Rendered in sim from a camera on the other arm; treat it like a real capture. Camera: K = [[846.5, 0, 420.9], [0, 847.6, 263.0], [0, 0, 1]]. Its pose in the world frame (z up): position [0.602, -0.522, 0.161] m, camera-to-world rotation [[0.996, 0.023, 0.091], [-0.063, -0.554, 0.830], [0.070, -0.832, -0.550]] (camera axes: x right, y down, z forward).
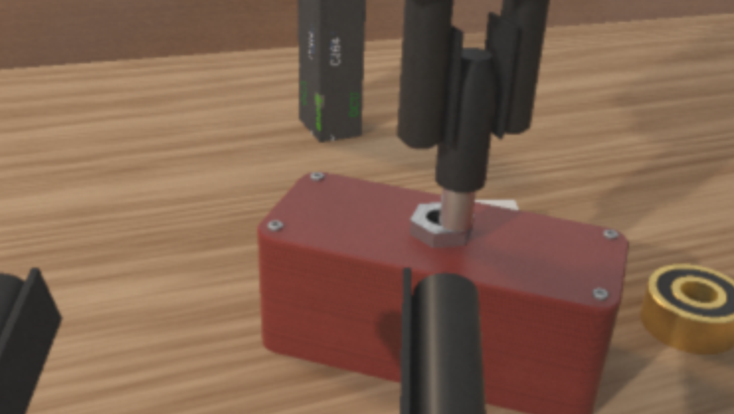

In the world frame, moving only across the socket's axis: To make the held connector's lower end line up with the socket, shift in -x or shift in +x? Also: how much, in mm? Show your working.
Move right ≈ -3.7 mm, along [0.99, -0.14, 0.00]
Move away from the camera ≈ 5.3 mm, along [0.14, 0.99, 0.00]
x: -3.7 × 0.99 + 5.3 × 0.14 = -2.9 mm
Final answer: 2.9 mm -x

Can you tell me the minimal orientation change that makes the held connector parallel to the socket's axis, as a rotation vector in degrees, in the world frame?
[0, 0, 0]

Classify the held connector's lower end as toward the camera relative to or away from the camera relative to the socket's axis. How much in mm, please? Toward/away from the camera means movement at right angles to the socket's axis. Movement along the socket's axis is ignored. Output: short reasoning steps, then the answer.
Leading end at (455,226), socket at (442,217)
Gap along the axis ≈ 0.6 mm
Pushed straight in, it lands at (455,228)
Its miss has a component of 9.9 px toward the camera
Scale that way ≈ 1.87 px/mm
Offset = 9.9 / 1.87 = 5.3 mm
Final answer: 5.3 mm toward

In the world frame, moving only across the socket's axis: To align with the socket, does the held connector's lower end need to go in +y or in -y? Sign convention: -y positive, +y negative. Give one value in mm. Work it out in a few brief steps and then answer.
Move right ≈ -3.7 mm, along [0.99, -0.14, 0.00]
Move away from the camera ≈ 5.3 mm, along [0.14, 0.99, 0.00]
y: -3.7 × -0.14 + 5.3 × 0.99 = 5.8 mm
Final answer: -5.8

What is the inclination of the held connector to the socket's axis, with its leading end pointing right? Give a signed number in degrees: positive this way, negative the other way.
0

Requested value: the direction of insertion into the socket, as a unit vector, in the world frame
[0.00, 0.00, -1.00]
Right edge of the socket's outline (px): (459,219)
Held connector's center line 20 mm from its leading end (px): (462,159)
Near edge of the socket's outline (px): (441,226)
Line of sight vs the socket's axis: 60 degrees
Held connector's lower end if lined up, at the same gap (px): (442,215)
